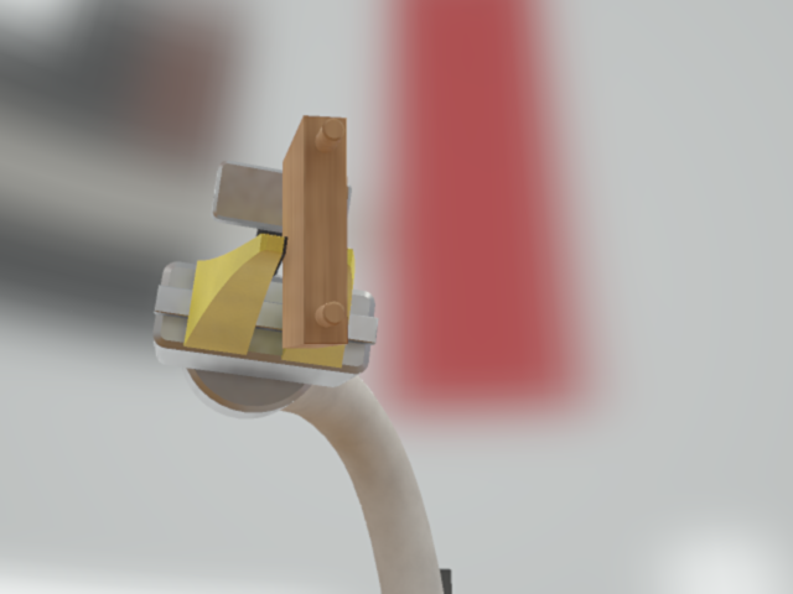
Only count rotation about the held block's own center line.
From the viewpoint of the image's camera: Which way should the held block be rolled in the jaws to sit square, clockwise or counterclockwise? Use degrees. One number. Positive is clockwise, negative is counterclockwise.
8
